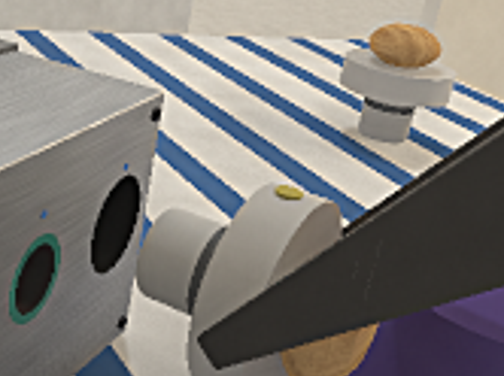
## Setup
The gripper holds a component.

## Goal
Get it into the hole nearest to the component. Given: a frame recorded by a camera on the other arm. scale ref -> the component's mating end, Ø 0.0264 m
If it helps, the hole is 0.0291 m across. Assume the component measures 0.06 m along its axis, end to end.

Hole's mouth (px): (116, 224)
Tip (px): (160, 250)
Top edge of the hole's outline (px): (133, 175)
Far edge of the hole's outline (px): (133, 231)
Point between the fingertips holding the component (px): (261, 308)
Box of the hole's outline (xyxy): [90, 175, 140, 274]
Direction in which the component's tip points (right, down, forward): [-0.80, -0.32, 0.50]
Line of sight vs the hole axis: 68 deg
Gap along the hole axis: 13.1 mm
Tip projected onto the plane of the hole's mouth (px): (118, 236)
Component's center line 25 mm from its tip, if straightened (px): (244, 280)
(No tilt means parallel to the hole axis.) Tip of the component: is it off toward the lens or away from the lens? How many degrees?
Away from the lens, 5°
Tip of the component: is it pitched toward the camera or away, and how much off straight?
Away, 5°
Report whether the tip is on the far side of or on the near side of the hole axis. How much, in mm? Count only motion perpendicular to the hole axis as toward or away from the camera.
Hard to tell from this view: somewhere between 2.0 mm to the far side and 12.0 mm to the far side. I'd look again from closer, or from another side.
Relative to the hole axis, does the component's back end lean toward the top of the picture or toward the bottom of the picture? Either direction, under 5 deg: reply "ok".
ok
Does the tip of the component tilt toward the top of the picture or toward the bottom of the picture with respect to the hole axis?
Up
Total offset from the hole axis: 5.1 mm
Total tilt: 5 deg
